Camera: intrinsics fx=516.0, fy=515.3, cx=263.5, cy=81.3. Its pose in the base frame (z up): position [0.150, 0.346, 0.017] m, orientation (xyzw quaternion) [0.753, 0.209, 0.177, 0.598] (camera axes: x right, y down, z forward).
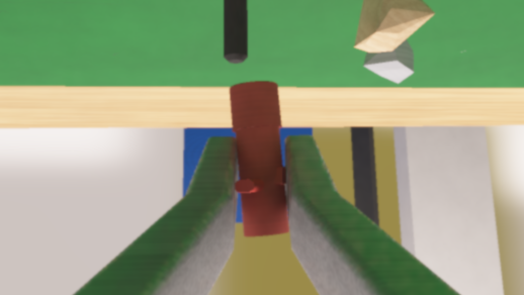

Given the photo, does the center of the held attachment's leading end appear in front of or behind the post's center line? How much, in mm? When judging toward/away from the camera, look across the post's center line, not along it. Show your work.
Leading end at (253, 85), post at (235, 61)
Gap along the axis ≈ 7.0 mm
Pushed straight on, it lands at (253, 57)
Its miss has a component of 4.3 px toward the viewer
Scale that way ≈ 1.09 px/mm
Offset = 4.3 / 1.09 = 3.9 mm
Answer: In front, 3.9 mm

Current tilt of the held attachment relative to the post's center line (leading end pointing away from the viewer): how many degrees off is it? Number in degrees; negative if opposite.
-1

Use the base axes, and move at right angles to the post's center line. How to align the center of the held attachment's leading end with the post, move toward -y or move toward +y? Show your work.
Move to the right ≈ -4.2 mm, along [0.87, 0.50, 0.00]
Move away from the viewer ≈ 4.0 mm, along [0.50, -0.87, 0.00]
y: -4.2 × 0.5 + 4.0 × -0.87 = -5.6 mm
Answer: -y

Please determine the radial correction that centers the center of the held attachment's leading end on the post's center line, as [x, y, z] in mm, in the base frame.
[-1.6, -5.5, 0.0]

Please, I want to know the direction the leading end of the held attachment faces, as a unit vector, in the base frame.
[-0.08, -0.02, -1.00]

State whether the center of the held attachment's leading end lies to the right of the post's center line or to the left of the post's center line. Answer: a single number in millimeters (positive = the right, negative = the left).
4.2

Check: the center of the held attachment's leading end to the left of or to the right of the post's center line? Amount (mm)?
Right, 4.2 mm

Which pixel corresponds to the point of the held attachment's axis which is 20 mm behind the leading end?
(261, 171)

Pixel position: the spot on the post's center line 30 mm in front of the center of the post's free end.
(236, 185)

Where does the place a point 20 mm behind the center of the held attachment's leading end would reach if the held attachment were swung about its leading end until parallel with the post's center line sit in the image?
(254, 171)

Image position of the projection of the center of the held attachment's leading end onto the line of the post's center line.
(235, 89)
